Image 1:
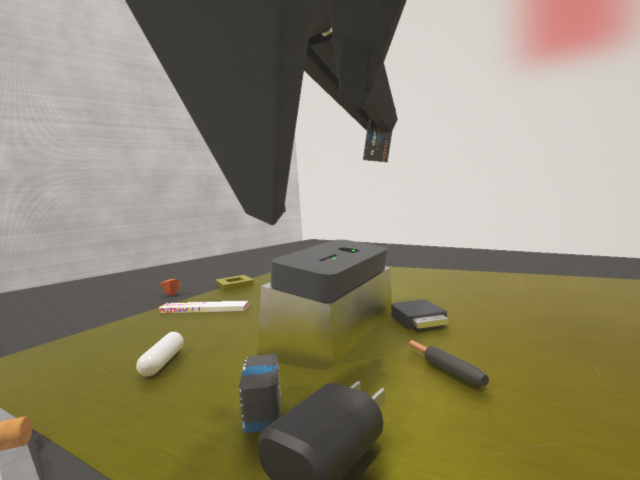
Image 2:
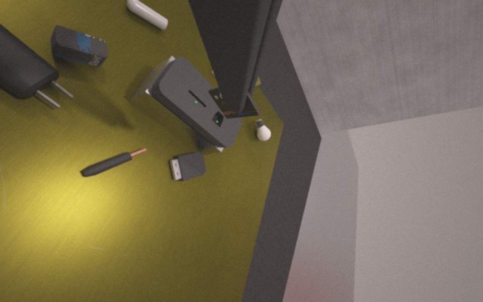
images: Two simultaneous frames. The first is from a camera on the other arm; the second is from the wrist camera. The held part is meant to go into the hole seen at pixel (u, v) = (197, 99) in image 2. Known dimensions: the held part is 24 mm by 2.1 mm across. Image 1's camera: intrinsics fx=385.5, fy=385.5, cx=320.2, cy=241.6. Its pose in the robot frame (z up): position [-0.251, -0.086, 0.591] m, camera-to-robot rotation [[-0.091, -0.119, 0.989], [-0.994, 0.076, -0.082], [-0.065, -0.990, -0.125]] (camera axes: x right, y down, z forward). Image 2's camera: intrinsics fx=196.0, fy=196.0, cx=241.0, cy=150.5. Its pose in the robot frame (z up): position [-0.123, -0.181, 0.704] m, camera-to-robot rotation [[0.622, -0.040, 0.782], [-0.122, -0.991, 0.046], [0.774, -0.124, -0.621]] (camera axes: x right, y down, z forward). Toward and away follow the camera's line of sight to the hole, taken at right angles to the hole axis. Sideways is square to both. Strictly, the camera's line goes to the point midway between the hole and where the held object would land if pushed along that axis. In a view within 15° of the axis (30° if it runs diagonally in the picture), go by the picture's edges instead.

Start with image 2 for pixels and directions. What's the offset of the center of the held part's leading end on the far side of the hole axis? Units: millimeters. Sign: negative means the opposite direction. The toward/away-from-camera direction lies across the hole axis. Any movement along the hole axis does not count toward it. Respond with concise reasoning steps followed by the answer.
Image 2: leading end at (218, 104), hole at (197, 99)
Image 1: leading end at (375, 161), hole at (328, 257)
Let g be the gap along the axis, d the offset away from image 2's camera, and s the offset downward in image 2
s ≈ 8.9 mm
In image 2 it looks 12.6 mm out along the axis: 0.58 g + 0.81 d - 0.03 s = 12.6
In image 1 it looks 59.2 mm out along the axis: 0.97 g + 0.22 d + 0.11 s = 59.2
Solving: g = 67.4 mm, d = -32.3 mm
So: -32.3
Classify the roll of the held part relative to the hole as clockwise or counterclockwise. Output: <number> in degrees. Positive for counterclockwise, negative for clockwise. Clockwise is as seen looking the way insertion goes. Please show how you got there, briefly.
Across its leading end, its midline runs from (208, 90) to (227, 117)
Matched to the hole, that would run from (206, 93) to (228, 115)
So it's rolled about 12° clockwise
So: -12
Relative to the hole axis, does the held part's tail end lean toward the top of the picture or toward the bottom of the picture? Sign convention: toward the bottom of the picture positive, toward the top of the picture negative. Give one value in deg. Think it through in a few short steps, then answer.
Leading end at (218, 104)
30 mm back along its center line: (248, 99)
If it were straight, that would be at (249, 98)
The difference has a component of 0.8 px toward the bottom of the picture
At about 1.69 px/mm, that's 0.8 / 1.69 = 0.5 mm
Its tail end leans asin(0.5 / 30) = 1° that way, so its leading end points toward the top of the picture
So: 1
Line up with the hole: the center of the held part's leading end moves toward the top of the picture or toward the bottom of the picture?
up
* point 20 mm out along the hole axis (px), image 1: (331, 229)
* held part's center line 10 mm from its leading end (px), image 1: (378, 144)
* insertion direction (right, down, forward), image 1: [-0.09, 0.97, 0.21]
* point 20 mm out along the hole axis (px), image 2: (209, 95)
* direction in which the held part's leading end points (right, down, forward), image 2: [-0.70, -0.05, 0.72]
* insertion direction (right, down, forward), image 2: [-0.72, -0.02, 0.69]
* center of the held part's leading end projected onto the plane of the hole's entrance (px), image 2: (173, 114)
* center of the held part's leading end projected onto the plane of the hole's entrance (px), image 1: (363, 270)
